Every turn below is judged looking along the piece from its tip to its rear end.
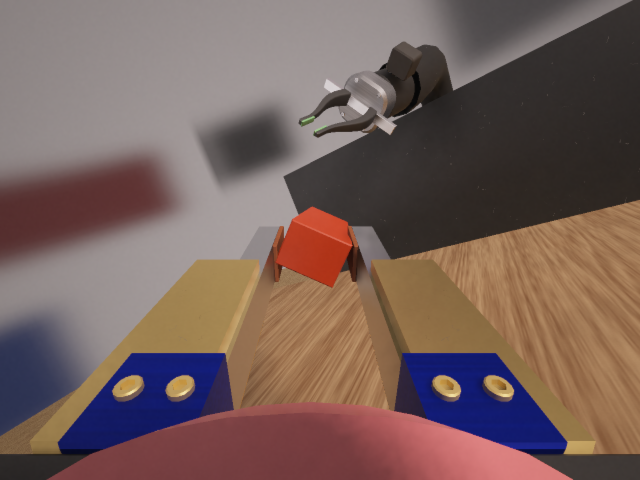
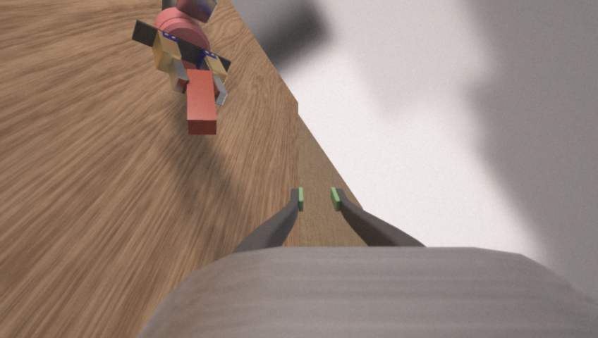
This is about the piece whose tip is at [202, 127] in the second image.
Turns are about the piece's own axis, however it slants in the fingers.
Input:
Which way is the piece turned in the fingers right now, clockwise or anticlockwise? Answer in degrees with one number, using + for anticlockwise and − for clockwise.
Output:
23
